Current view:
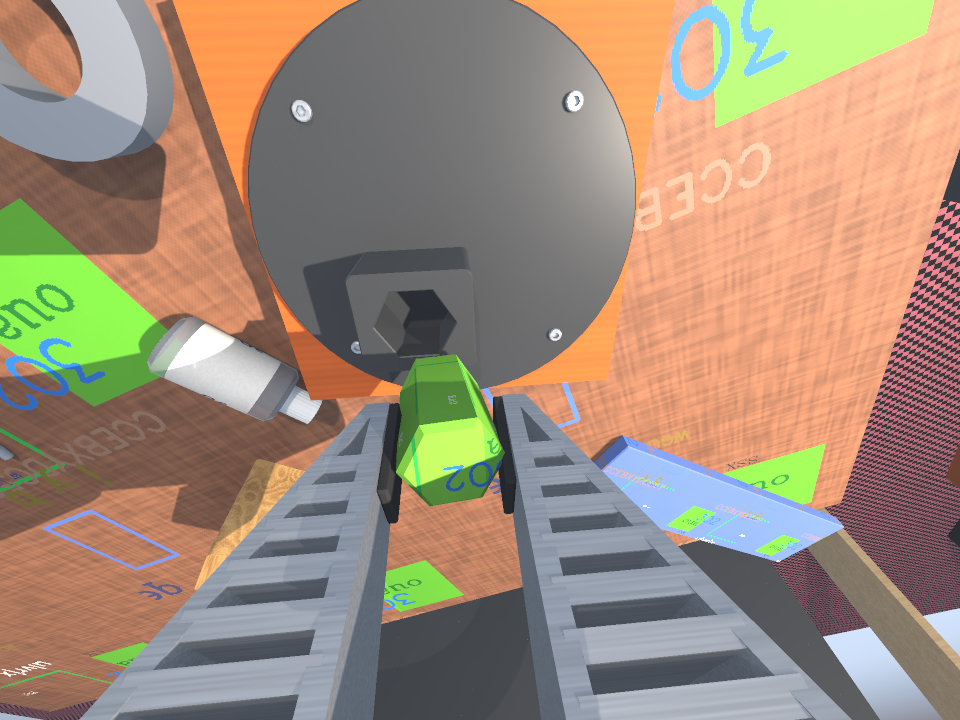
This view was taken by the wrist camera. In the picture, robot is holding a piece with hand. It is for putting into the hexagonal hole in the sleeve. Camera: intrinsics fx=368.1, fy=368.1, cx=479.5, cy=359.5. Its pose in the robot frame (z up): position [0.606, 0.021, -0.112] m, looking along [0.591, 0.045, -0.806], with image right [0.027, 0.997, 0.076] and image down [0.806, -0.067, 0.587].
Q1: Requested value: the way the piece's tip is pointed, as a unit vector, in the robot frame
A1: [0.26, -0.11, -0.96]
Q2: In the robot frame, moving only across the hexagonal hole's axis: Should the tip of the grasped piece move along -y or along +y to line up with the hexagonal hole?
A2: -y
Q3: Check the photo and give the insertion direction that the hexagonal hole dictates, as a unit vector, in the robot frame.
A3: [0.08, 0.00, -1.00]
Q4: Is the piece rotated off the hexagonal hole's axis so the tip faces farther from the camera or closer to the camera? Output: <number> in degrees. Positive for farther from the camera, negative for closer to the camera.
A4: 11
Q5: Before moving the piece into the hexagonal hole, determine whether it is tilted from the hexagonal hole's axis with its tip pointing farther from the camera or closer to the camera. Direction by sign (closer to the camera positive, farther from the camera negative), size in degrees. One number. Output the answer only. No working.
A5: -11
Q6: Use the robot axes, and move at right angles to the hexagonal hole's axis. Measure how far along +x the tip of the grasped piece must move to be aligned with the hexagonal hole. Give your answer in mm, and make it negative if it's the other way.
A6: -15.9
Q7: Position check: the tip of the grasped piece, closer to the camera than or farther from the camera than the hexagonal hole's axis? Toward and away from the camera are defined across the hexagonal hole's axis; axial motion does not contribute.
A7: farther
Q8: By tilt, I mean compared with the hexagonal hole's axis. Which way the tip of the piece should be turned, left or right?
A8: It should be turned to the right.
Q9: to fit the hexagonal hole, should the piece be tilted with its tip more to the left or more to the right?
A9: right
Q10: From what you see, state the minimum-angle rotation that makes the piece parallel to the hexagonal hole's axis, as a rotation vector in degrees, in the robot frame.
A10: [6, 10, 1]
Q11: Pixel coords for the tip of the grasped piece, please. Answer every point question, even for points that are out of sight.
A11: (438, 385)
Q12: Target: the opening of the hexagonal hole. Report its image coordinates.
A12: (415, 325)
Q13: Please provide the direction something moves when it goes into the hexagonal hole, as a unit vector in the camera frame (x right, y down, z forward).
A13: [-0.07, -0.52, 0.85]
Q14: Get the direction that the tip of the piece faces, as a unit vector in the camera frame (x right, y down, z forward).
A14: [-0.18, -0.35, 0.92]
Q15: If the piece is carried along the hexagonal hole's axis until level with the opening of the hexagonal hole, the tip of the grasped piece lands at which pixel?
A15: (439, 376)
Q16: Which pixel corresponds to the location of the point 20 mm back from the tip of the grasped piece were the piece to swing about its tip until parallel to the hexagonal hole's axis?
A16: (436, 438)
